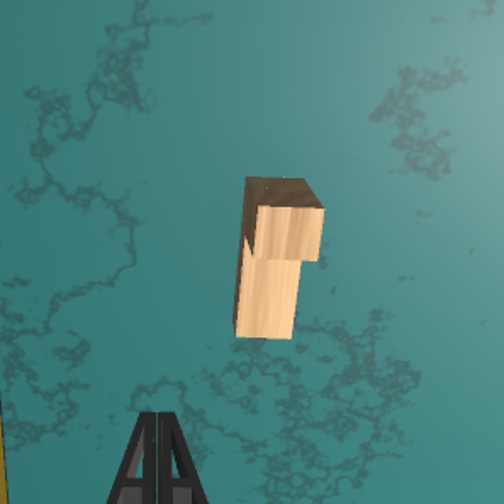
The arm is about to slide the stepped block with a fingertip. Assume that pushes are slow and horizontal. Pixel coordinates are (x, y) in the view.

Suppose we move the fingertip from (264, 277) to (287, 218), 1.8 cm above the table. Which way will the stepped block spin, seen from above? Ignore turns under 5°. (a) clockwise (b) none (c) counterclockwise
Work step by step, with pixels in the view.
In the view, it goes mostly up.
The center of mass is at (273, 247).
The push's line passes through the center of mass.
Pushing up, through the center of mass, slides it with almost no turn.
Answer: b
